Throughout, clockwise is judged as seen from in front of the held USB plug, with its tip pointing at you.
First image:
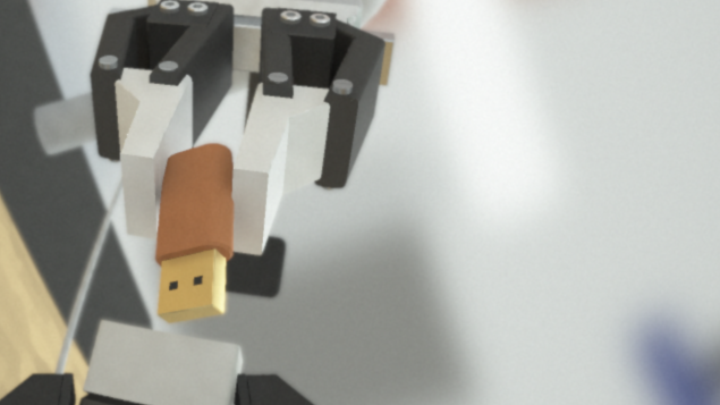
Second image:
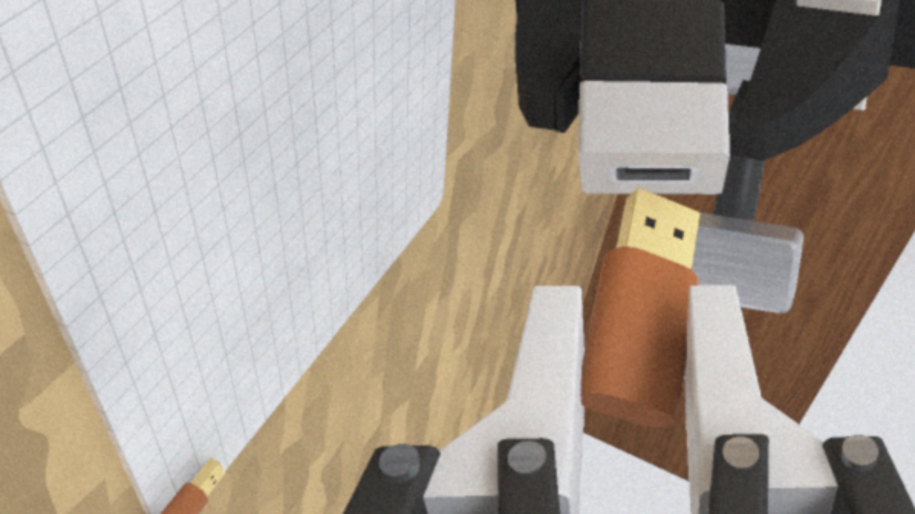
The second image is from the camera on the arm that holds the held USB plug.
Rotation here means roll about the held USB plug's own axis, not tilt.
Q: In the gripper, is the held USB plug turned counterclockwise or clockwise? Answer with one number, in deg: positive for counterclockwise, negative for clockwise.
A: 26.0

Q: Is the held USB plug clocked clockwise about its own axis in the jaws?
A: no
